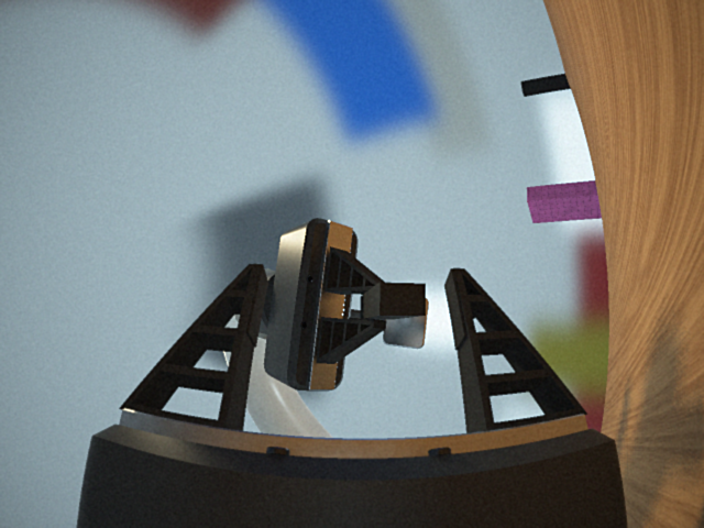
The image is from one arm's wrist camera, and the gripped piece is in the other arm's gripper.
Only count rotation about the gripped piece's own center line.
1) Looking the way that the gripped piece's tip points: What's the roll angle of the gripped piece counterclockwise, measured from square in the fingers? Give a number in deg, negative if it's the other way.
-5.5
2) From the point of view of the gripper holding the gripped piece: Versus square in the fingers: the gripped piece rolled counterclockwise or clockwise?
clockwise
